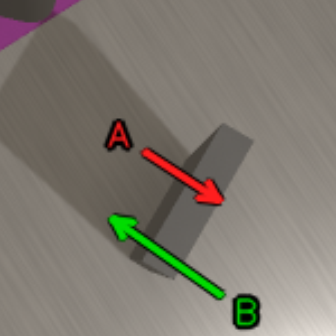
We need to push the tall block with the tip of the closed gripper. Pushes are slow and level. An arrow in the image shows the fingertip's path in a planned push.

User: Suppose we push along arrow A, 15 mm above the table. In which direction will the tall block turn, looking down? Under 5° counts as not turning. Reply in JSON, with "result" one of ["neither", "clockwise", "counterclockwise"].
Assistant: {"result": "clockwise"}
